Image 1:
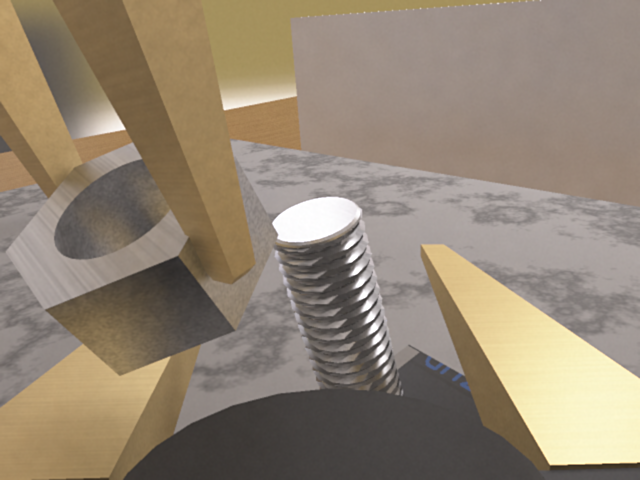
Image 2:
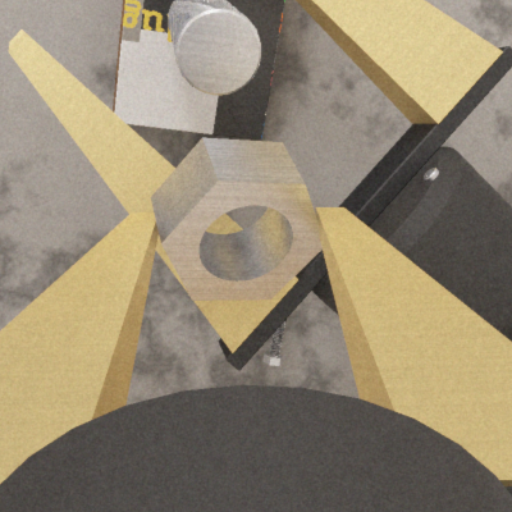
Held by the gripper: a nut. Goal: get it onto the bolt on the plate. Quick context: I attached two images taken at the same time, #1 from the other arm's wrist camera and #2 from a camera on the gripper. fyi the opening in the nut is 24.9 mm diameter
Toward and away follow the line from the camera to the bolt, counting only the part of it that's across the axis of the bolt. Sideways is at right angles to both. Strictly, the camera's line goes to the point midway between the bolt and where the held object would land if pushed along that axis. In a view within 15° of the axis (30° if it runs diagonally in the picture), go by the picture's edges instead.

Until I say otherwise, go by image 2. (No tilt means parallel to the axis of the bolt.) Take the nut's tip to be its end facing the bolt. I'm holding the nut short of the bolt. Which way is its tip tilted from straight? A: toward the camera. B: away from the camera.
A
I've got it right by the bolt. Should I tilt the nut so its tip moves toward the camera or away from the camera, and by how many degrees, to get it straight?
Tip away from the camera, 17°
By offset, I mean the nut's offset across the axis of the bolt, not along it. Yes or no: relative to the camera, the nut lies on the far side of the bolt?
Yes
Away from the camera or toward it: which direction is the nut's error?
Away from the camera.
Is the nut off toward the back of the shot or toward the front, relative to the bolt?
Toward the back
